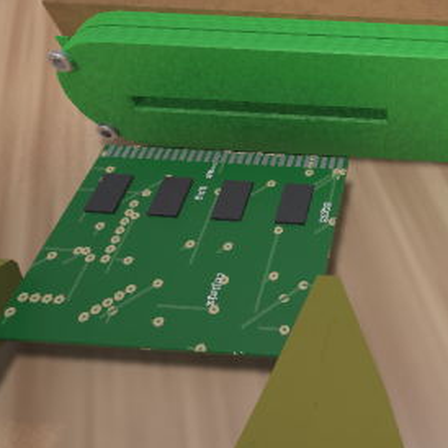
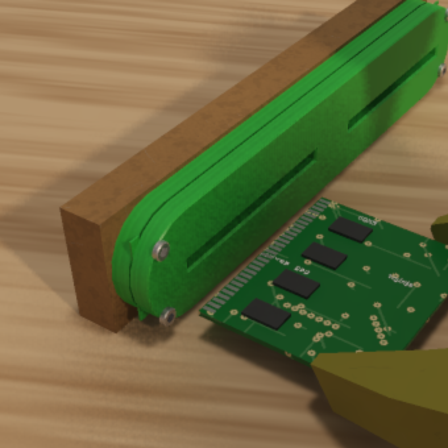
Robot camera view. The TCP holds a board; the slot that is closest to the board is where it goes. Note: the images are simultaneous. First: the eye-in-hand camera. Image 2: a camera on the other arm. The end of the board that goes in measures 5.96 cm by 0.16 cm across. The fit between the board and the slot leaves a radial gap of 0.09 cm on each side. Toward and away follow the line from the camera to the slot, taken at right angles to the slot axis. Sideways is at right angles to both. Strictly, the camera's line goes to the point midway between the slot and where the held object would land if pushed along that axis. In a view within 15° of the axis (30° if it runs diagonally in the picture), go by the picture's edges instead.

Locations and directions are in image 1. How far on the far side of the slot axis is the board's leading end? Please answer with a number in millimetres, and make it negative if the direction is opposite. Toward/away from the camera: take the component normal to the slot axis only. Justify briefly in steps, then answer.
Image 1: leading end at (227, 153), slot at (257, 109)
Image 2: leading end at (264, 251), slot at (257, 206)
Let g be the gap along the axis, d the offset away from image 1's camera, and s the offset to the right in image 1
s ≈ -2.8 mm
In image 1 it looks 12.6 mm out along the axis: 0.72 g + 0.7 d + 0.01 s = 12.6
In image 2 it looks 10.8 mm across the axis (down is positive): 0.98 d - 0.21 s = 10.8
Solving: g = 7.4 mm, d = 10.4 mm
Answer: 10.4
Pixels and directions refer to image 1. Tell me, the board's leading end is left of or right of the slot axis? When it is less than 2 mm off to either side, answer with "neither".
Left
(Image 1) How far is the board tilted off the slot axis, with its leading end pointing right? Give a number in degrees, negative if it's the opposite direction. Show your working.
Leading end at (227, 153)
50 mm back along its center line: (147, 348)
If it were straight, that would be at (147, 348)
The difference has a component of 0.0 px left
At about 5.92 px/mm, that's 0.0 / 5.92 = 0.0 mm
Its rear end leans asin(0.0 / 50) = 0° that way
Answer: 0
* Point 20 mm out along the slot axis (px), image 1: (233, 171)
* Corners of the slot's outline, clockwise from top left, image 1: (129, 97), (384, 110), (385, 121), (135, 108)
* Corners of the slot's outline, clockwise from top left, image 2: (188, 259), (316, 150), (315, 160), (189, 269)
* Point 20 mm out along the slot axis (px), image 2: (318, 230)
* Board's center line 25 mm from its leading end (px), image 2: (342, 284)
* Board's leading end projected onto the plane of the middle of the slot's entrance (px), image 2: (242, 242)
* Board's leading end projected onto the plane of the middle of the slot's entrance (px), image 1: (236, 131)
